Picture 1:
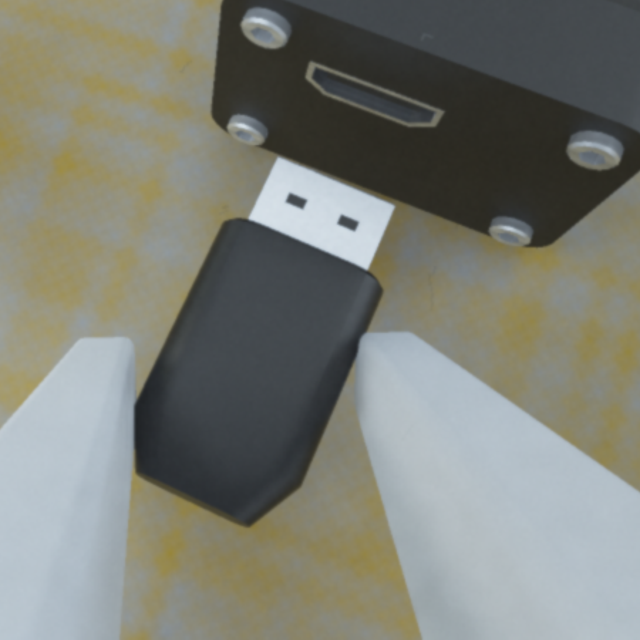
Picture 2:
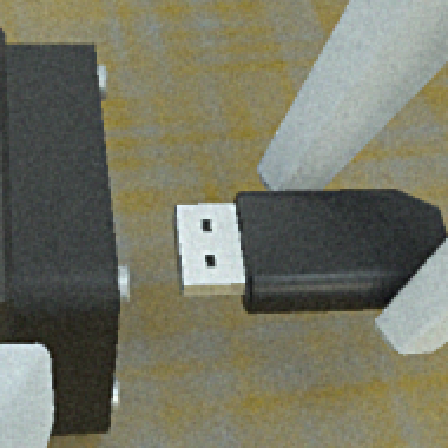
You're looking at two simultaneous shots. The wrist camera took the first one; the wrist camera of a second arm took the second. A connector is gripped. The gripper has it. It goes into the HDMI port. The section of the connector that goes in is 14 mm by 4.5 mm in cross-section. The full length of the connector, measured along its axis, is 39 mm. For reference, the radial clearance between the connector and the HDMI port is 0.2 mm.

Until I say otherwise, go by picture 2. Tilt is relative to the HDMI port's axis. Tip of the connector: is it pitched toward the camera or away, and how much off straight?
Away, 3°

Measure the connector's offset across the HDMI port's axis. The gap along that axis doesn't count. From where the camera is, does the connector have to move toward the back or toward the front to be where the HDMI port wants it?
front

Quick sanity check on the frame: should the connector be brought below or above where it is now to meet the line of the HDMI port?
Above

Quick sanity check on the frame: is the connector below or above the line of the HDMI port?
Below

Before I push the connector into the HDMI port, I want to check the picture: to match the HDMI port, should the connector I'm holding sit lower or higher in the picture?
higher
